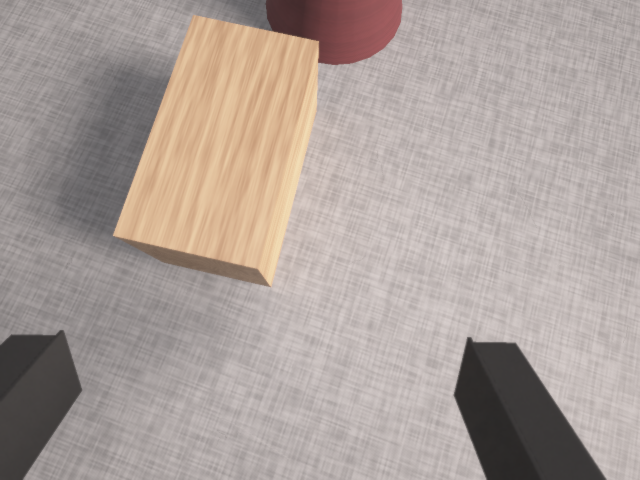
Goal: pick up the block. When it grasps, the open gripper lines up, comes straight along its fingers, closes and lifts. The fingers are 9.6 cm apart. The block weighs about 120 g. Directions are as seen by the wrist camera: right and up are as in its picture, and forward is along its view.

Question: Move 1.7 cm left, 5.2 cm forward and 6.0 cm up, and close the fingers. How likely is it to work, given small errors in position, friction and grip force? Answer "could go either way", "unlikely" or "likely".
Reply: likely
